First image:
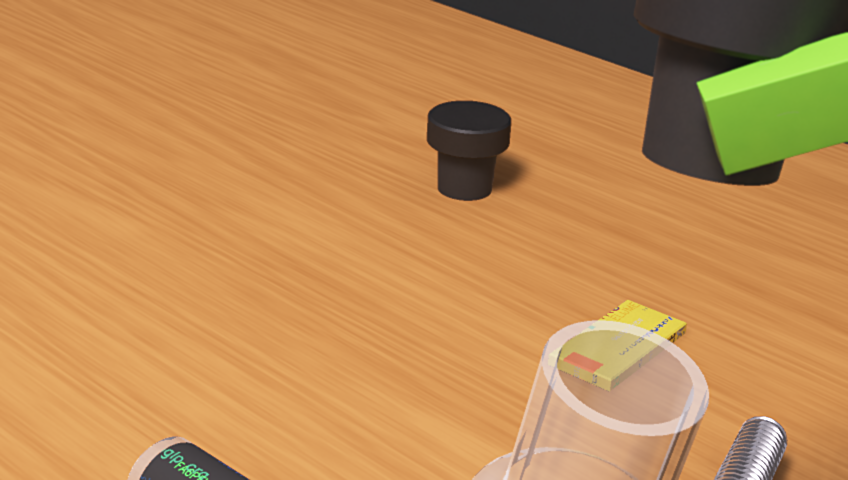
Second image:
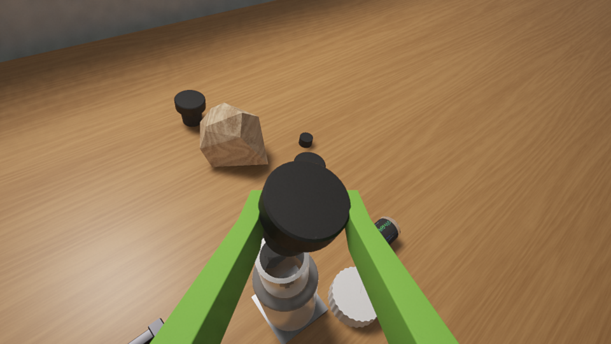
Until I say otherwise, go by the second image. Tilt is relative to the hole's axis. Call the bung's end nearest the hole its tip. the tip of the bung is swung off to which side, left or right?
left
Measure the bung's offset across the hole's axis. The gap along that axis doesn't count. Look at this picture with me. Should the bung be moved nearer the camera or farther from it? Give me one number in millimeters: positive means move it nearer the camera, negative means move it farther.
-5.0 mm
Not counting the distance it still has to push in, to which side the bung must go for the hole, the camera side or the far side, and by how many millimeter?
To the far side, 5.0 mm.
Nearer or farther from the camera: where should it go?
farther
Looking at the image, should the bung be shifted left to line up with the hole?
Yes
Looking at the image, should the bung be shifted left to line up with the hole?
Yes
